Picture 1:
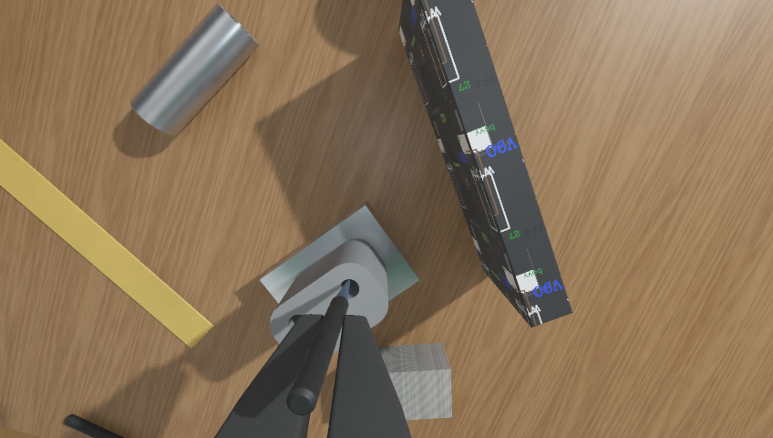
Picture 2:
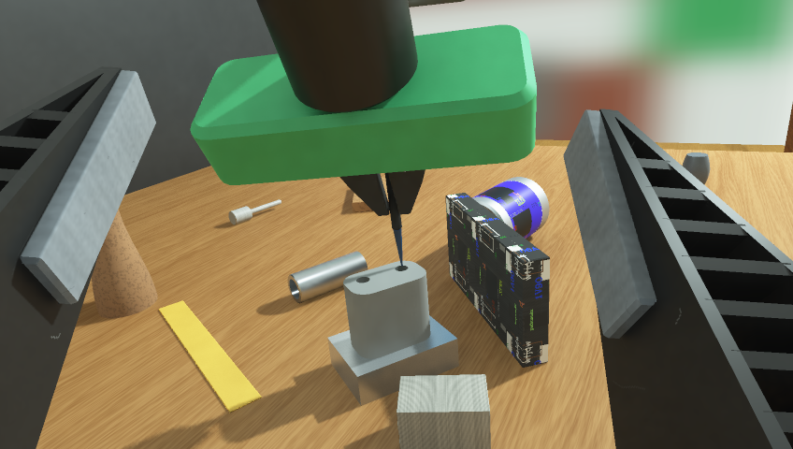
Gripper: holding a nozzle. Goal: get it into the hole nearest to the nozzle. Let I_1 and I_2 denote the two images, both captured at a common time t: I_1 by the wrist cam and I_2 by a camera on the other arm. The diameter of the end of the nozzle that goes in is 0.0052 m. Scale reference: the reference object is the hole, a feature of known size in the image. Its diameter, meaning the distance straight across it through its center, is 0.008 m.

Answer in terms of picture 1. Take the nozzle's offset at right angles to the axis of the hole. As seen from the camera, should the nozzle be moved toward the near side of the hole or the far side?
far
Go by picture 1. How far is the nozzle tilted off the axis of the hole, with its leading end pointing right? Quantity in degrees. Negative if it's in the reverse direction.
3
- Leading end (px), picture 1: [348, 280]
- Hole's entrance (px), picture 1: [349, 288]
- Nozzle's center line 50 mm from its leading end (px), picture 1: [325, 339]
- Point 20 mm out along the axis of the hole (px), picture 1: [344, 309]
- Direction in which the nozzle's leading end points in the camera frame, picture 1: [0.03, -0.16, 0.99]
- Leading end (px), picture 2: [402, 265]
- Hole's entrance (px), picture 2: [401, 268]
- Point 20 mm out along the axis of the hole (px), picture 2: [398, 237]
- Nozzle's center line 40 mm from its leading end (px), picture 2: [394, 203]
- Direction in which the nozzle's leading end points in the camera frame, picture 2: [0.12, 0.94, 0.33]
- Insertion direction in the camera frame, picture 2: [0.08, 0.93, 0.35]
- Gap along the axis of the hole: 0 mm
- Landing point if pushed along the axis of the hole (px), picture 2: [402, 265]
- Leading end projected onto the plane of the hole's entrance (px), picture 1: [348, 280]
